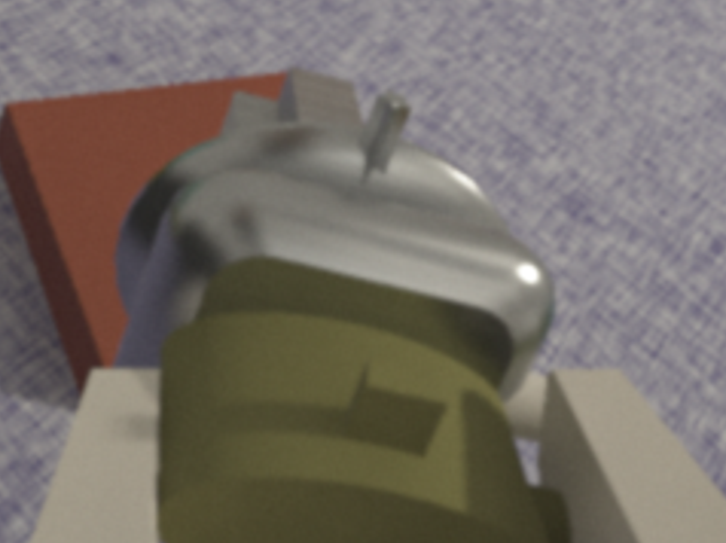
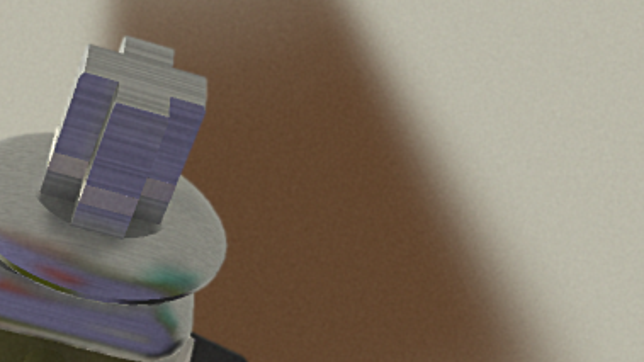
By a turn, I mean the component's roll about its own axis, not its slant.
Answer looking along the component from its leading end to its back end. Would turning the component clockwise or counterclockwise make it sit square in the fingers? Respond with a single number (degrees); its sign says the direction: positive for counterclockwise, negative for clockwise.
-16
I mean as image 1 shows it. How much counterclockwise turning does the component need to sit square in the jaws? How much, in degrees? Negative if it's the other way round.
+16
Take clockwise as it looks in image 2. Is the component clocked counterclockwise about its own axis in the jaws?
Yes
